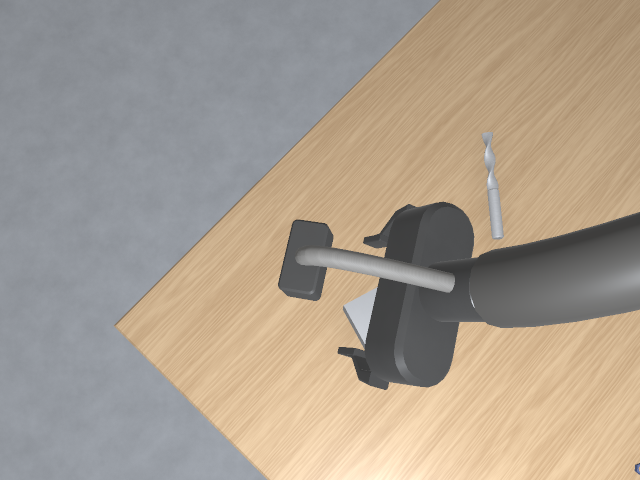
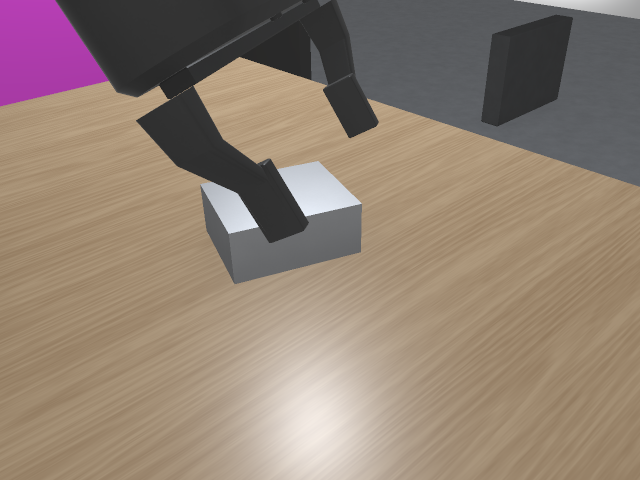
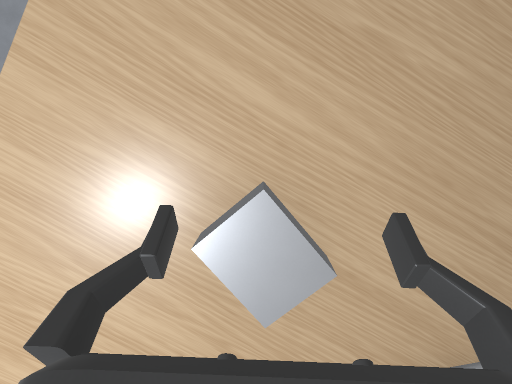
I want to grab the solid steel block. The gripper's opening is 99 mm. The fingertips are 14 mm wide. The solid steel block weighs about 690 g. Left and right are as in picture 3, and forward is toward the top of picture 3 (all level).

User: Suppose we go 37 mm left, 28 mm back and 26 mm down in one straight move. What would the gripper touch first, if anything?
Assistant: The solid steel block
